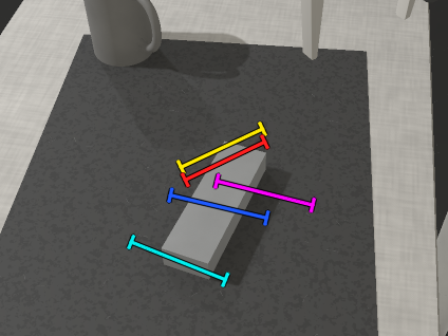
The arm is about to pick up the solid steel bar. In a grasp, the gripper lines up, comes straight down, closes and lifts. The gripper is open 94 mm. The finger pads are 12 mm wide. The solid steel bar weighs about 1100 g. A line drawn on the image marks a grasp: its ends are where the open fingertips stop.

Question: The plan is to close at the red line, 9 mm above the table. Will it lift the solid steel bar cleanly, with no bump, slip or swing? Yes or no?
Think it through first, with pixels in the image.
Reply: Open fingertips: [185, 179] and [264, 141]
Way in: clear.
The fingers overlap it by 15 mm from their tips.
They meet a corner or a slope.
That's too steep for friction to hold.
Answer: No
